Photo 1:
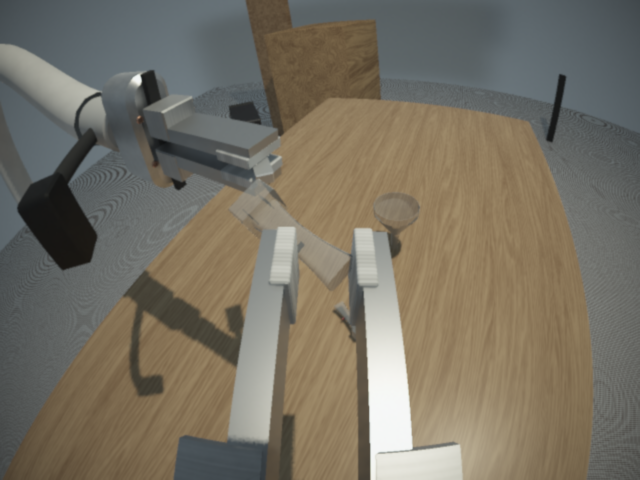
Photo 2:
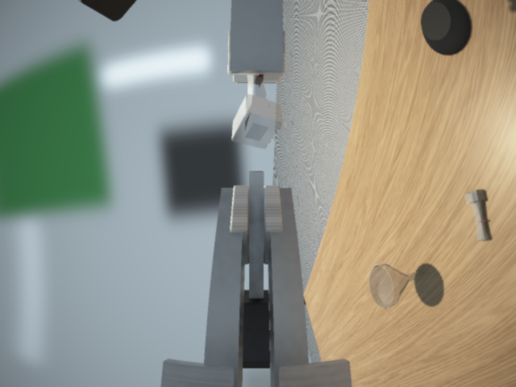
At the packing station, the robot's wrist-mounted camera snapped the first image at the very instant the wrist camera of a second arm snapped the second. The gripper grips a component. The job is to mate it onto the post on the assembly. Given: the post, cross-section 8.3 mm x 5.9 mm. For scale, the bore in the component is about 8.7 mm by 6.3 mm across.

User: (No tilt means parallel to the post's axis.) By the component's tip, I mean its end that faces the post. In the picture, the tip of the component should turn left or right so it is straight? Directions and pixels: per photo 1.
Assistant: right

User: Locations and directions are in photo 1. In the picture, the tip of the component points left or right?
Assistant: left

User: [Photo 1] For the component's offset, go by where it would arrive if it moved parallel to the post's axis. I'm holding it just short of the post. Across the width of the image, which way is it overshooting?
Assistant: To the left.

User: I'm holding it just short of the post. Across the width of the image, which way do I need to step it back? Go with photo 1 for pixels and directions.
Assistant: To the right.

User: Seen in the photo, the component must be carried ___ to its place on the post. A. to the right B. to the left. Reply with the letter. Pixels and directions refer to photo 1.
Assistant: A

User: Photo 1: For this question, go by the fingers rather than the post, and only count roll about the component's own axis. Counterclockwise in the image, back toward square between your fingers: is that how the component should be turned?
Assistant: No

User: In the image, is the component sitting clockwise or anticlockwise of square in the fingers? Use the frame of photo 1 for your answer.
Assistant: anticlockwise

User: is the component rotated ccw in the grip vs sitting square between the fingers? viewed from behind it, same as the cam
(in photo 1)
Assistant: yes

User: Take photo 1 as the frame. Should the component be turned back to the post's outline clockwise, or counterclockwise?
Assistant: clockwise

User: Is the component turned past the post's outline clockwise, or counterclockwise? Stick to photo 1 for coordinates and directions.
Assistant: counterclockwise
